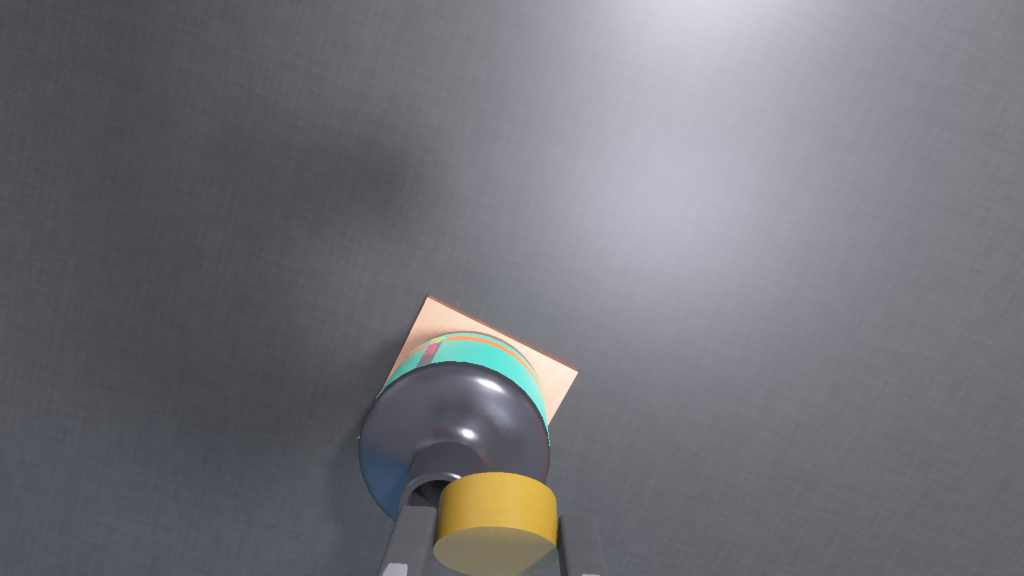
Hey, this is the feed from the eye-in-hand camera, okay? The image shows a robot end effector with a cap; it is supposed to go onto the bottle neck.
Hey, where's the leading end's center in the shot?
(498, 501)

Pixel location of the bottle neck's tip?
(440, 512)

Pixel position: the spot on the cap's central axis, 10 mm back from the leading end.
(496, 543)

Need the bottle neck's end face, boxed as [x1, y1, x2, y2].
[399, 474, 481, 548]

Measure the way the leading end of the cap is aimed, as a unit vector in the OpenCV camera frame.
[0.02, -0.65, 0.76]

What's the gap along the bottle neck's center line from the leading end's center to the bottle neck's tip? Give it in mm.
14.4 mm

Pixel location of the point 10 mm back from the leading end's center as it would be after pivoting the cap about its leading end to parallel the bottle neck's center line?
(496, 527)

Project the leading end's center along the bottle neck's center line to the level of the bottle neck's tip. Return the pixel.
(500, 469)

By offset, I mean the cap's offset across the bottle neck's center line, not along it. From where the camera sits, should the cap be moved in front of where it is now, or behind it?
behind

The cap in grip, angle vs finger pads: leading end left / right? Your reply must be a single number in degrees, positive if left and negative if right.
1

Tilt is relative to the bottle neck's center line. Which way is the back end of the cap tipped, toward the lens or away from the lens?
Away from the lens

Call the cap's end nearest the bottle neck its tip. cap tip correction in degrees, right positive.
4

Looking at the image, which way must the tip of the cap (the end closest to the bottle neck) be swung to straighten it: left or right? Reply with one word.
right

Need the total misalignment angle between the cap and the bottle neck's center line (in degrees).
30 degrees
